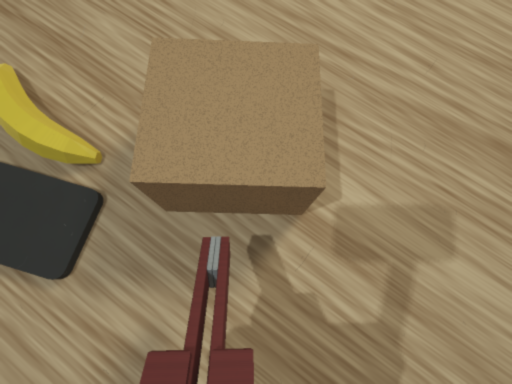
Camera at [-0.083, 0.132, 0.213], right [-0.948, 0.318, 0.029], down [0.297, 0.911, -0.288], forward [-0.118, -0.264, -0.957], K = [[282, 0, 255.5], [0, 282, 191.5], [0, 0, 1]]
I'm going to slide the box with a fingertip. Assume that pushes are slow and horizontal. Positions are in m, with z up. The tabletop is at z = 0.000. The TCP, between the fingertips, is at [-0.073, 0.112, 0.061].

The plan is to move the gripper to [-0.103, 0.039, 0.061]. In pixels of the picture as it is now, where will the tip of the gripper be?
[230, 116]

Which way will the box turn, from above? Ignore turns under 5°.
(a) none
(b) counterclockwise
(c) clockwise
a

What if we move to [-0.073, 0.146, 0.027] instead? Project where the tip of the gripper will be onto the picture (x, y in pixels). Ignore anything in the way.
[238, 304]

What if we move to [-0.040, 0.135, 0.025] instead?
[181, 305]

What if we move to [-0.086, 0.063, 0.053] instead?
[215, 163]

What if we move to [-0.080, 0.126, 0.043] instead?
[239, 267]
